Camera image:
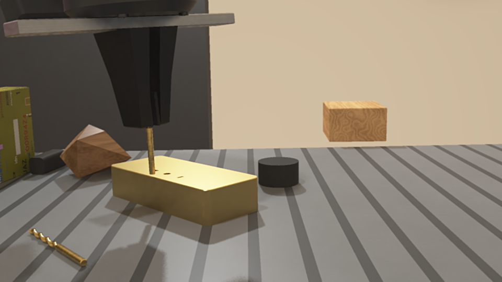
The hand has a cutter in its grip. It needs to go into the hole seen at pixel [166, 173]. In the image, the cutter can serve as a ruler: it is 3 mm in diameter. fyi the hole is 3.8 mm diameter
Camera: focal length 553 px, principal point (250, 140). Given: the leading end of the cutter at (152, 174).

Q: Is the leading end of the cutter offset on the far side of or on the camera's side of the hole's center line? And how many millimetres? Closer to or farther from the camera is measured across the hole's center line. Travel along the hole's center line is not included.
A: Hard to tell from this view: probably between 7.0 mm to the camera's side and 3.0 mm to the far side. I'd look again from closer, or from another side.
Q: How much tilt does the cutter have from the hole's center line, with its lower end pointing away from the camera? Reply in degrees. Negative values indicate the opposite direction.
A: -3
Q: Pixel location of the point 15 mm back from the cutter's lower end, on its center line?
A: (150, 145)
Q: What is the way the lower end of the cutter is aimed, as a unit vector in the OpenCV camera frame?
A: [0.05, 0.99, 0.13]
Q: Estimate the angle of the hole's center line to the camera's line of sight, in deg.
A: 77
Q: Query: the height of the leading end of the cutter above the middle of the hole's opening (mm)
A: 1.2
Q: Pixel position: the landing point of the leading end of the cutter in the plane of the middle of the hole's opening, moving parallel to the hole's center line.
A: (152, 176)
